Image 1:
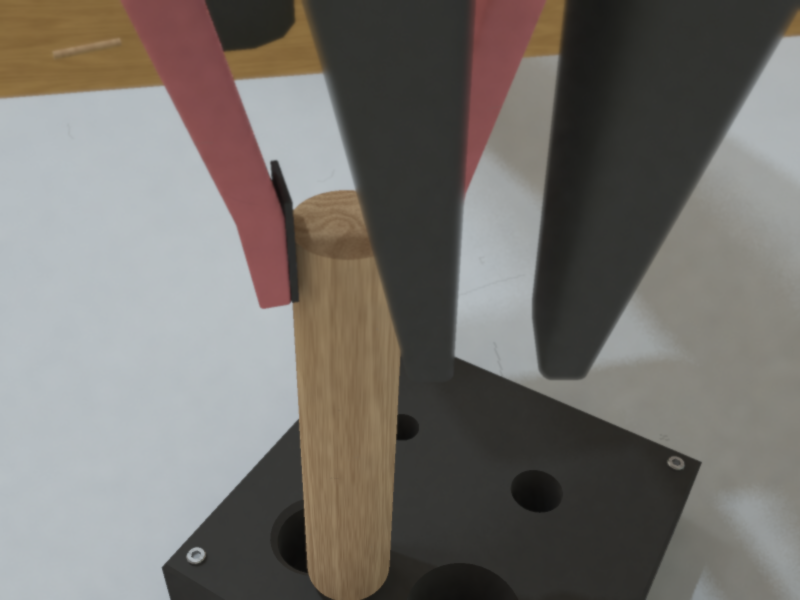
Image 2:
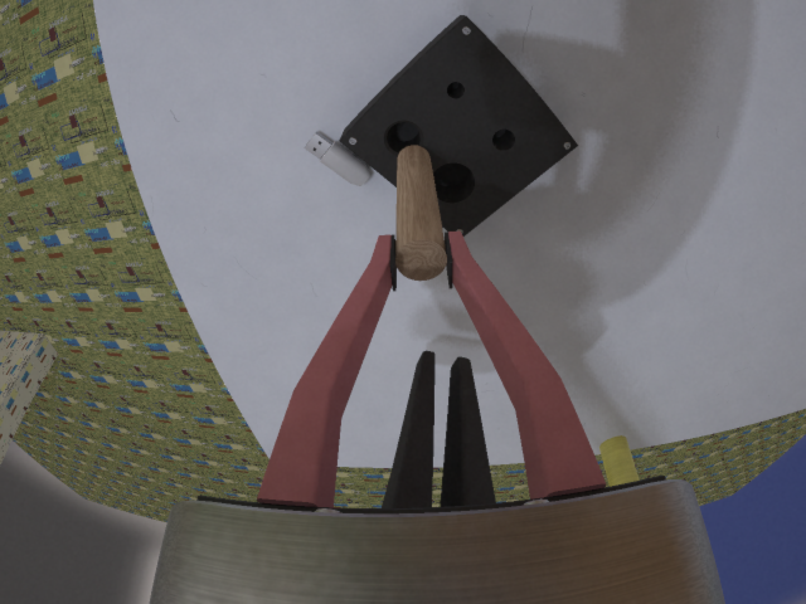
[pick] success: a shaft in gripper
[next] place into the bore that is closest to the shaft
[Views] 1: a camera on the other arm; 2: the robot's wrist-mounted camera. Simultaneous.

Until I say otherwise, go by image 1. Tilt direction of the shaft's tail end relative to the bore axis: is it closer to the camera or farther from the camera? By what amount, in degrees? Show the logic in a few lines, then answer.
Tip at (348, 564)
50 mm back along its center line: (348, 409)
If it were straight, that would be at (345, 409)
The difference has a component of 0.5 px closer to the camera
At about 4.15 px/mm, that's 0.5 / 4.15 = 0.1 mm
Its tail end leans asin(0.1 / 50) = 0° that way
Final answer: 0°

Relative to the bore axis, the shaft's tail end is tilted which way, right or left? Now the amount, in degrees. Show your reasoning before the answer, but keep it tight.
Tip at (348, 564)
50 mm back along its center line: (348, 409)
If it were straight, that would be at (345, 409)
The difference has a component of 3.0 px right
At about 5.56 px/mm, that's 3.0 / 5.56 = 0.5 mm
Its tail end leans asin(0.5 / 50) = 1° that way, so its tip points left
Final answer: Right, 1°

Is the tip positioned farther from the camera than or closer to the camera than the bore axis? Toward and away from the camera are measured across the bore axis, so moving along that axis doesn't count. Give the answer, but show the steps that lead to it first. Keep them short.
Image 1: tip at (348, 564), bore at (316, 534)
Image 2: tip at (413, 160), bore at (403, 138)
Let g be the gap along the axis, d the offset away from image 1's camera, and s the offset to the right in image 1
s ≈ 6.8 mm
In image 1 it looks -6.8 mm out along the axis: 0.56 g + 0.83 d - 0.02 s = -6.8
In image 2 it looks 11.7 mm out along the axis: 0.32 g - 0.94 d + 0.11 s = 11.7
Solving: g = 3.6 mm, d = -10.4 mm
Final answer: Closer

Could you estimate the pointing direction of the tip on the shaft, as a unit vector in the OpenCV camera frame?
[-0.04, 0.76, 0.65]

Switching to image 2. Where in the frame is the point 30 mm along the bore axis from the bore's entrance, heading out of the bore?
(403, 159)

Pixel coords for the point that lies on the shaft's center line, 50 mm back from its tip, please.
(417, 203)

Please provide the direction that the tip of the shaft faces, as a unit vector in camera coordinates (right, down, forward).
[-0.01, -0.67, 0.74]

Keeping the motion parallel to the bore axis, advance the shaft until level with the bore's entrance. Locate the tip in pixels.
(413, 158)

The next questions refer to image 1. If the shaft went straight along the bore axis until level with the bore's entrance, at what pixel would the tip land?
(348, 573)
